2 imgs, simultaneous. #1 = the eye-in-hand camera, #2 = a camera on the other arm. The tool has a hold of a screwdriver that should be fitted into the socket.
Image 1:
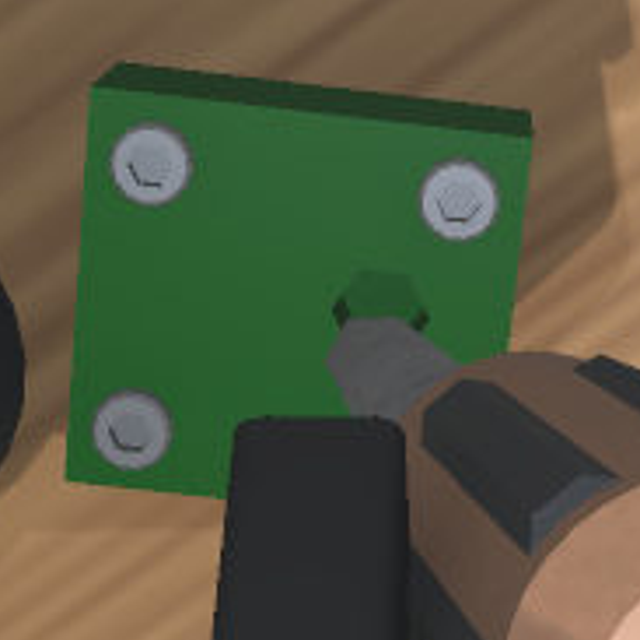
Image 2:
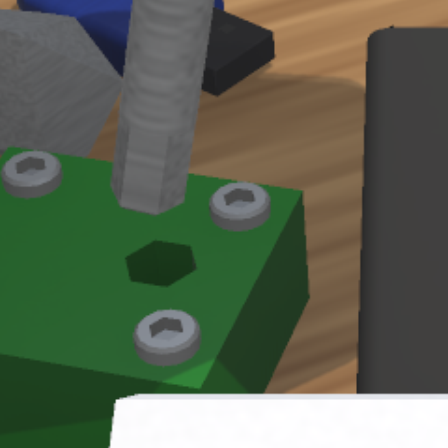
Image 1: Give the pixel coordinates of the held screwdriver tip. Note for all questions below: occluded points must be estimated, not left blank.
(372, 359)

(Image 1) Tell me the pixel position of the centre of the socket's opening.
(380, 314)

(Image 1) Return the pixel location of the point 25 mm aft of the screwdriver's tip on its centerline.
(422, 407)

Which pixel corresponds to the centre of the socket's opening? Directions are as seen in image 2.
(160, 263)

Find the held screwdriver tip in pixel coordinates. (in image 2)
(146, 197)

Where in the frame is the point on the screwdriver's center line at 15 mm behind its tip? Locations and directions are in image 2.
(163, 73)

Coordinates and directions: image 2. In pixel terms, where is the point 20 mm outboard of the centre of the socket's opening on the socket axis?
(142, 110)

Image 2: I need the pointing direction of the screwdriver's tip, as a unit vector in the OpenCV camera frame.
[-0.18, 0.85, 0.49]

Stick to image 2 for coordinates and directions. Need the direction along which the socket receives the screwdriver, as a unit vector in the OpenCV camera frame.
[0.01, 0.82, 0.57]

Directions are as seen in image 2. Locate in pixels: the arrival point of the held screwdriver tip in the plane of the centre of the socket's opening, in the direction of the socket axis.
(155, 271)

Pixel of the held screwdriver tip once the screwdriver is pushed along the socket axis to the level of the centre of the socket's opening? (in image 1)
(377, 330)

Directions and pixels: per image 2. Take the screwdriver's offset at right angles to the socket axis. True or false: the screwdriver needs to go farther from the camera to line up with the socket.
True

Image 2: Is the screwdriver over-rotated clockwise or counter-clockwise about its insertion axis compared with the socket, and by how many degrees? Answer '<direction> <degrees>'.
counter-clockwise 7

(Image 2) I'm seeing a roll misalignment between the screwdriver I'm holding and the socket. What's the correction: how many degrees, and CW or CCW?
7° CW

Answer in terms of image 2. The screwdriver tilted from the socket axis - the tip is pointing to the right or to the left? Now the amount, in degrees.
12° left

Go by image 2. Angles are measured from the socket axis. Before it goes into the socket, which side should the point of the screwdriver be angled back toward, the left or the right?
It should be angled back toward the right.

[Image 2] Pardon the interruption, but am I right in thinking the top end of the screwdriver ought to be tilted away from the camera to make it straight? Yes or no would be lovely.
No

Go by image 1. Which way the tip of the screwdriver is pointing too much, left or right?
It points too much to the left.

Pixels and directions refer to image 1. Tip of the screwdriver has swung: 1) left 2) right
1
